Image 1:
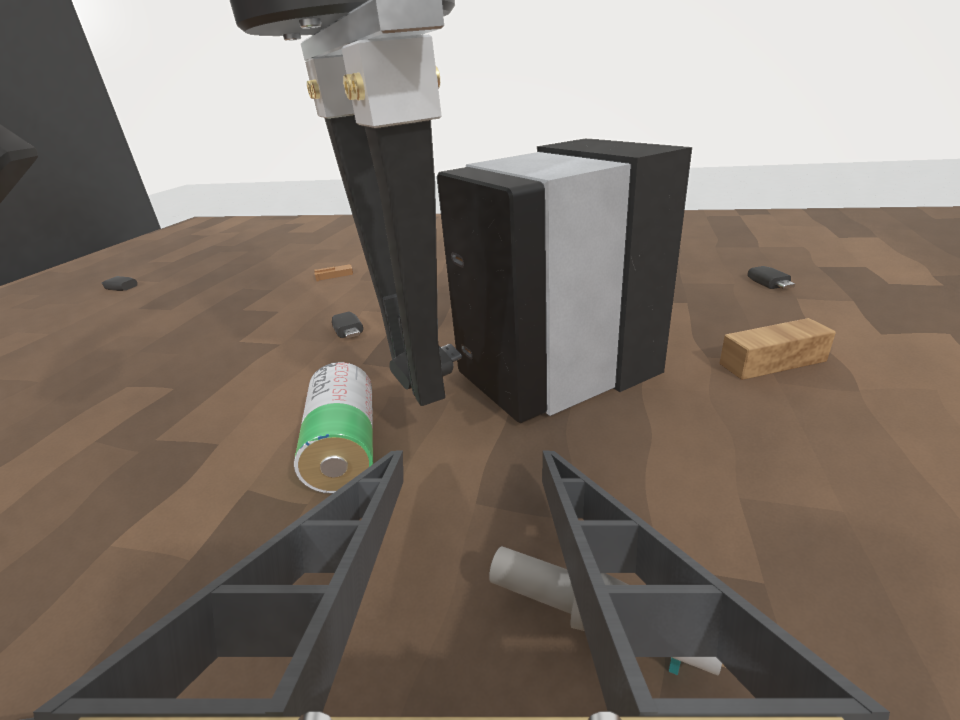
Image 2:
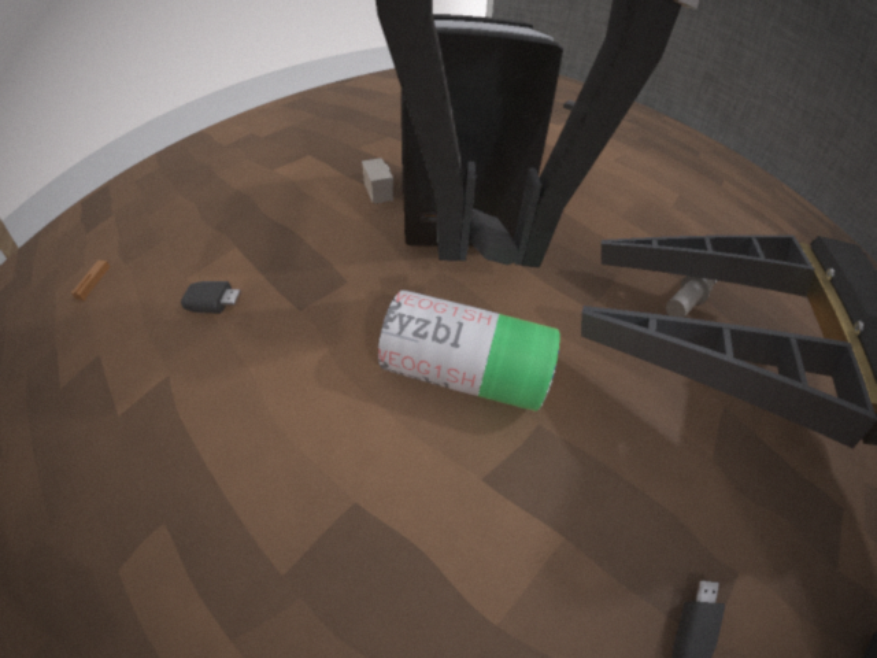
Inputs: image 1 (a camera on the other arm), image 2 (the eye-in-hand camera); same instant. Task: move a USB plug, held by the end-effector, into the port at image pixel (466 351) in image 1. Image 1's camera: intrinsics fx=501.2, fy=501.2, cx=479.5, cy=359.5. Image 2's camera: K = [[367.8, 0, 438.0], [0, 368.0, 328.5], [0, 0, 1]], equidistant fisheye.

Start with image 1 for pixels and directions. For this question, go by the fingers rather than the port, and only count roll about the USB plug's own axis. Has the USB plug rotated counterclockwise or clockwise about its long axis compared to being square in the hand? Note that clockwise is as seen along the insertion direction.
Clockwise
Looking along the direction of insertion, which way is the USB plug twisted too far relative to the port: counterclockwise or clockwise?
clockwise
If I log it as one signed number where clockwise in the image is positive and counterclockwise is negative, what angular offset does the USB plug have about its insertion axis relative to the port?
24°
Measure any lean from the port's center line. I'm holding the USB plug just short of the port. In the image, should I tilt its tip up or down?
Down
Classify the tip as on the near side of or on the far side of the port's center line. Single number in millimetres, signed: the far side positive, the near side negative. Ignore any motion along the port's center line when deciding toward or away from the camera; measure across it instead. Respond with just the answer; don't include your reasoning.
-18
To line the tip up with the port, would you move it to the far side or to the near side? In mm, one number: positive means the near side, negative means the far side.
-18
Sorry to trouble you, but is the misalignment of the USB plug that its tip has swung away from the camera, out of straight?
Yes
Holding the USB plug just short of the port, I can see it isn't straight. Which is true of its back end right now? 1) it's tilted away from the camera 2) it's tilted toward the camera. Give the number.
2
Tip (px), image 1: (455, 351)
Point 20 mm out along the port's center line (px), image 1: (426, 365)
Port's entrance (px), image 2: (433, 217)
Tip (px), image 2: (473, 212)
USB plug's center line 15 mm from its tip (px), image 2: (487, 233)
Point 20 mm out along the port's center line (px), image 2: (435, 247)
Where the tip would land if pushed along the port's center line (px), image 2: (470, 195)
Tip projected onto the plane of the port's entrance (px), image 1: (481, 342)
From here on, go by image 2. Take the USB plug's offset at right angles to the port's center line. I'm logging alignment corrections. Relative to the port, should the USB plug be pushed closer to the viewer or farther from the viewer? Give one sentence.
It should be pushed farther from the viewer.
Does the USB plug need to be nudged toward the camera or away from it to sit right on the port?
Away from it
